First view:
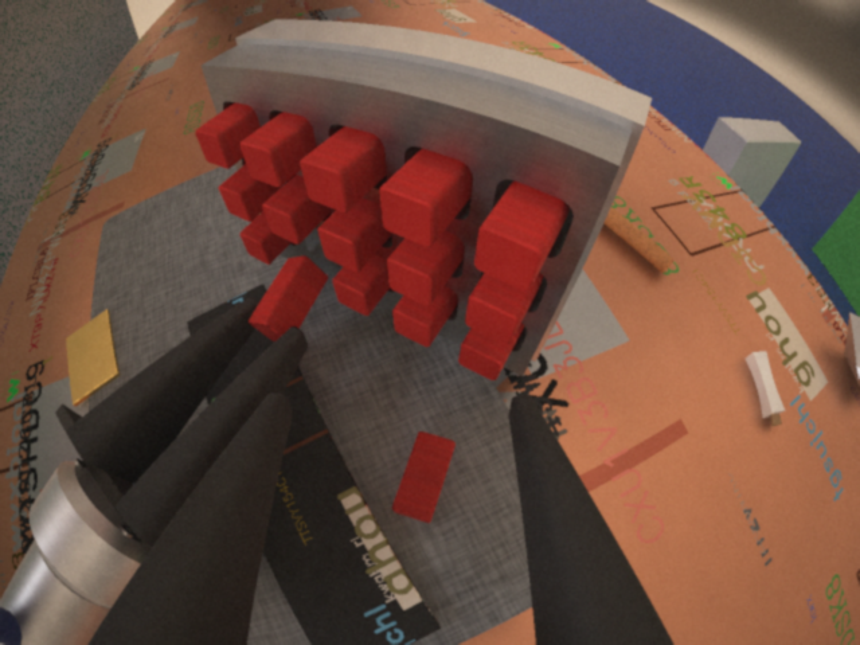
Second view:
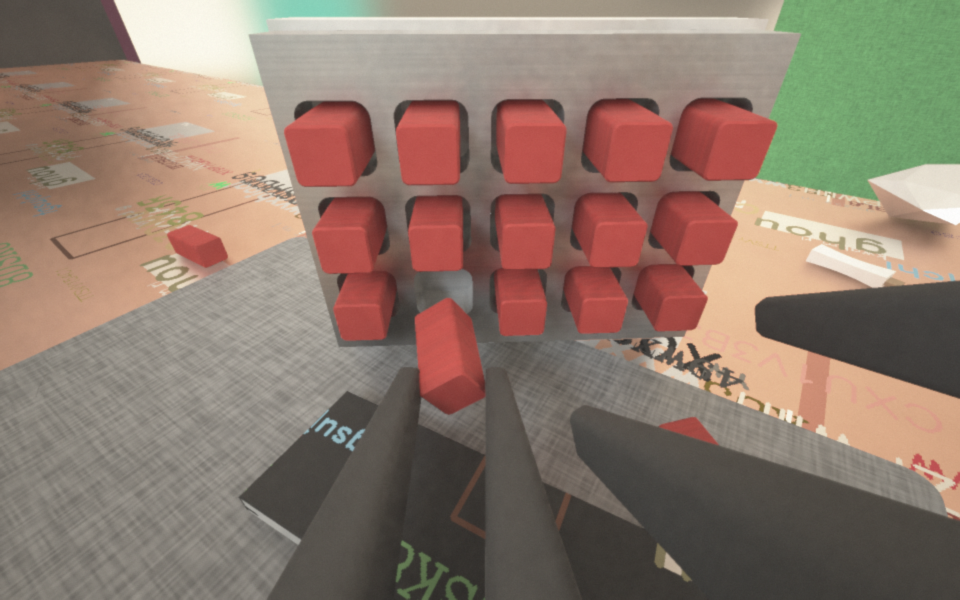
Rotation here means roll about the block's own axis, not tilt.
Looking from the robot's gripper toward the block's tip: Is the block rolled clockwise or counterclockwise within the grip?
Counterclockwise
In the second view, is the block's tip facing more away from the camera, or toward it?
Away
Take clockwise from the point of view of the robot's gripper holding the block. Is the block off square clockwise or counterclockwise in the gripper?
Counterclockwise
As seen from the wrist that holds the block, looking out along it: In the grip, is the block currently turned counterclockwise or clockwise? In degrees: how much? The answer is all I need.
Counterclockwise, 31°
